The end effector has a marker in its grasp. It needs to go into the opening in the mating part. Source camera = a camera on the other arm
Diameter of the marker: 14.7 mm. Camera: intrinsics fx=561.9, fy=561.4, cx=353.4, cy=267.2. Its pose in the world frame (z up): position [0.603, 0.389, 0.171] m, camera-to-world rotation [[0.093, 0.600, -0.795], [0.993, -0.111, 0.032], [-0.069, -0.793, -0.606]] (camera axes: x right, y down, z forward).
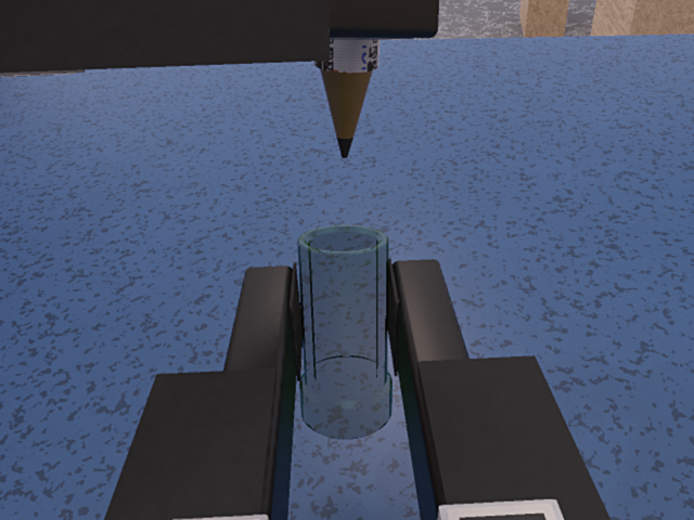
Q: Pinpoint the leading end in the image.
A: [344, 157]

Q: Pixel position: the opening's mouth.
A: [343, 238]

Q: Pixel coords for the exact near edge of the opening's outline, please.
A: [343, 249]

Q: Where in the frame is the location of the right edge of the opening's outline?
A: [378, 237]

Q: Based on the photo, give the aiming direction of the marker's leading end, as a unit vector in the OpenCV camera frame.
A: [-0.03, 0.85, 0.53]

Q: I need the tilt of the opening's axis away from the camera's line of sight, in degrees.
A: 71°

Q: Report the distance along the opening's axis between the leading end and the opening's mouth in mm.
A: 20.4 mm

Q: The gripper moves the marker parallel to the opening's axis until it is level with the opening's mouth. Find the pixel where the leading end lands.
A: [346, 234]

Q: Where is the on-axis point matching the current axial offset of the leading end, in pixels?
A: [341, 159]

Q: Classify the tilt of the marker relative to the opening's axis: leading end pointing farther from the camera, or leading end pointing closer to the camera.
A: farther

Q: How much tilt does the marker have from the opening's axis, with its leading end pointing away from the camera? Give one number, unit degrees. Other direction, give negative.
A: 11

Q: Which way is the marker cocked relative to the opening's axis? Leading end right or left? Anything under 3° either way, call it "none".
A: none

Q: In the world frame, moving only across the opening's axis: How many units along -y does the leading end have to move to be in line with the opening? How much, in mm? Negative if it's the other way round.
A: 0.9

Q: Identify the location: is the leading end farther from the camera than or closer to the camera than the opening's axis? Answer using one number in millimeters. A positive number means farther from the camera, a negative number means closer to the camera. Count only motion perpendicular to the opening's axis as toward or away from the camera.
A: 2.5

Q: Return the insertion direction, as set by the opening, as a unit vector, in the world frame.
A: [0.27, -0.08, -0.96]

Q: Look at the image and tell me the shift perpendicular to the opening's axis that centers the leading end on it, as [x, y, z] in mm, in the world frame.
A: [2.4, -0.9, 0.7]

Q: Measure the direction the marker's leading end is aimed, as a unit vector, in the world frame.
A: [0.08, -0.10, -0.99]
